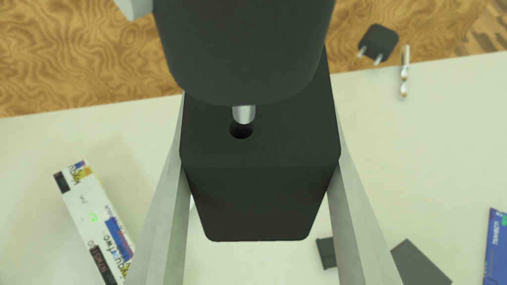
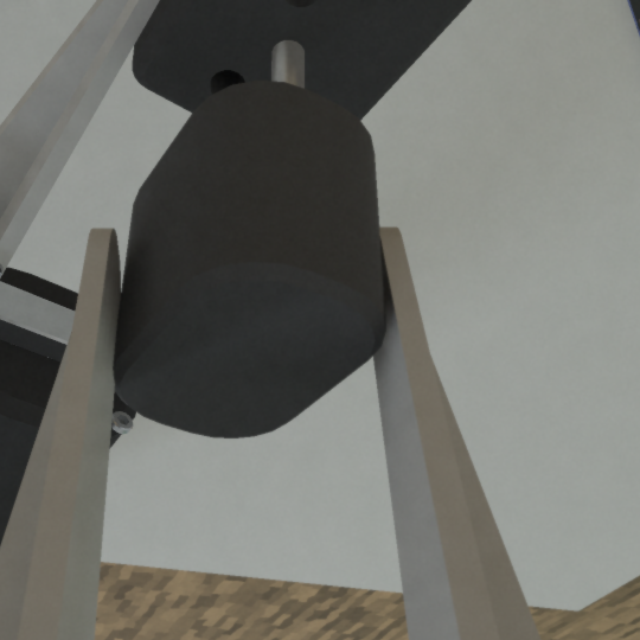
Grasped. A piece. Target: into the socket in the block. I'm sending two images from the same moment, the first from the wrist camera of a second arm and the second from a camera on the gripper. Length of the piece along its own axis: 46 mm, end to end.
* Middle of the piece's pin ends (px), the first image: [240, 76]
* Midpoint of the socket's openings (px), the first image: [241, 95]
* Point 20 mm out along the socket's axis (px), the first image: [238, 29]
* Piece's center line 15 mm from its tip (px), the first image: [240, 25]
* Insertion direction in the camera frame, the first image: [0.00, 0.52, 0.85]
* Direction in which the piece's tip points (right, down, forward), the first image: [-0.02, 0.43, 0.90]
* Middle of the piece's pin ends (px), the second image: [252, 98]
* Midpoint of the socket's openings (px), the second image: [263, 39]
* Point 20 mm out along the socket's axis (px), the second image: [266, 124]
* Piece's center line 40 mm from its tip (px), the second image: [243, 329]
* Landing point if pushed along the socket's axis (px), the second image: [251, 56]
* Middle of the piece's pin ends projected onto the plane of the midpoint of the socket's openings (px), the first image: [241, 106]
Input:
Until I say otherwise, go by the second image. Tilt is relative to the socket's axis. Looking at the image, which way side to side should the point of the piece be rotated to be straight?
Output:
Left
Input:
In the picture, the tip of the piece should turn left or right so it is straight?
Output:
left
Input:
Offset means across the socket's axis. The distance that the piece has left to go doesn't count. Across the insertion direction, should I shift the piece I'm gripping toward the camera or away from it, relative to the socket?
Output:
I should shift it toward the camera.
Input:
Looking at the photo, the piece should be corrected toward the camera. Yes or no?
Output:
Yes
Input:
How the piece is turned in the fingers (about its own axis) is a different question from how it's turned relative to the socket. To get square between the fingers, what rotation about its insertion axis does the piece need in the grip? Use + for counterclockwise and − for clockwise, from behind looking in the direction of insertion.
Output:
29°
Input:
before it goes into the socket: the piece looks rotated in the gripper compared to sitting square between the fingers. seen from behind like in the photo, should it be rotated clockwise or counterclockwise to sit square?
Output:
counterclockwise
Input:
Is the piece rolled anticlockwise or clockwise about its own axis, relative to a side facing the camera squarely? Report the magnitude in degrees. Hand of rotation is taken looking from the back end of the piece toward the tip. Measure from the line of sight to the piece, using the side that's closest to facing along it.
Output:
Clockwise, 28 degrees
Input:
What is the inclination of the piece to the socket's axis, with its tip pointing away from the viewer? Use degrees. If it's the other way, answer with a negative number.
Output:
-5
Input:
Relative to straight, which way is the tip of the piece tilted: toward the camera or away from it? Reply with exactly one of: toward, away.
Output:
toward
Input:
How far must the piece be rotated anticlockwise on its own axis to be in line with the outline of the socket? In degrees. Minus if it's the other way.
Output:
-4
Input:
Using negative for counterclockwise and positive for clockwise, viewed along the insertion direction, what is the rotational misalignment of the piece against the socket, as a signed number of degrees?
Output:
-4°
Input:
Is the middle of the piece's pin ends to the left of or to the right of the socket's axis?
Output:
Left
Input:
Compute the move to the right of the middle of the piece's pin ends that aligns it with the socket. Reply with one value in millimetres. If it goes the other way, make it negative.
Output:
2
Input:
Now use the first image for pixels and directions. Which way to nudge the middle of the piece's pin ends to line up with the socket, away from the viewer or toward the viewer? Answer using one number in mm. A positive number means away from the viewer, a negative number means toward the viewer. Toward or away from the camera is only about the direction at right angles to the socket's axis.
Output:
3
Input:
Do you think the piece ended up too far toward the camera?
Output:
Yes
